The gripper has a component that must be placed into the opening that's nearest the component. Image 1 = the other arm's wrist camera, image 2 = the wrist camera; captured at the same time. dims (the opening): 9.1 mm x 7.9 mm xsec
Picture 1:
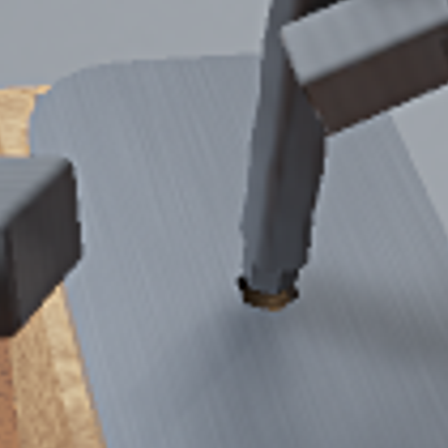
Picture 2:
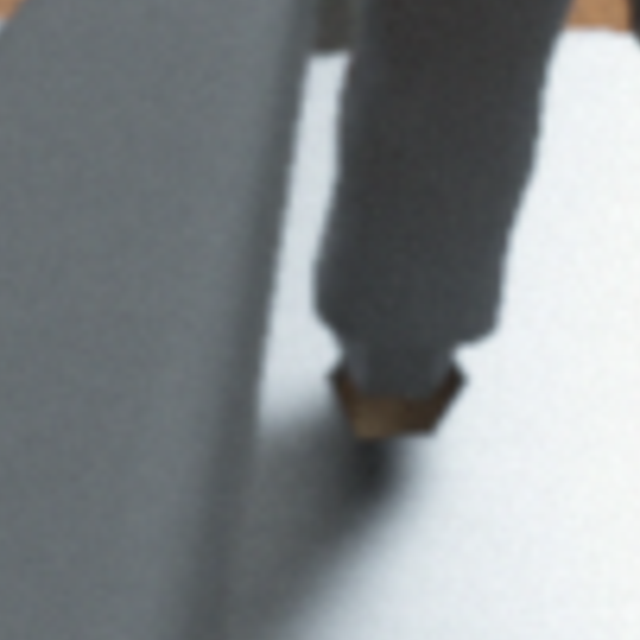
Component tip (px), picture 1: x=269, y=276
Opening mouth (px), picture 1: x=267, y=287
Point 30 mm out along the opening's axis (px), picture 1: x=301, y=133
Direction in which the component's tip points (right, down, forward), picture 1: [-0.22, 0.75, 0.62]
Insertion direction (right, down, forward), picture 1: [-0.27, 0.70, 0.67]
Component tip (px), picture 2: x=396, y=349
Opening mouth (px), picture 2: x=398, y=378
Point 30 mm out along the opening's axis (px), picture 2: x=409, y=71
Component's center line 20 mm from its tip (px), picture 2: x=434, y=146
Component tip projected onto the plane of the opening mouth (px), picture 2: x=395, y=374
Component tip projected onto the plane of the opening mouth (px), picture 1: x=266, y=289

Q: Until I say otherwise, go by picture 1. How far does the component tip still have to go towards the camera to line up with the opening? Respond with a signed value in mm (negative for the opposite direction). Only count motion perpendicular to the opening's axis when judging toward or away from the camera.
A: 0

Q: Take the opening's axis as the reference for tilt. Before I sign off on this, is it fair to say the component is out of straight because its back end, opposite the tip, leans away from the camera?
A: Yes
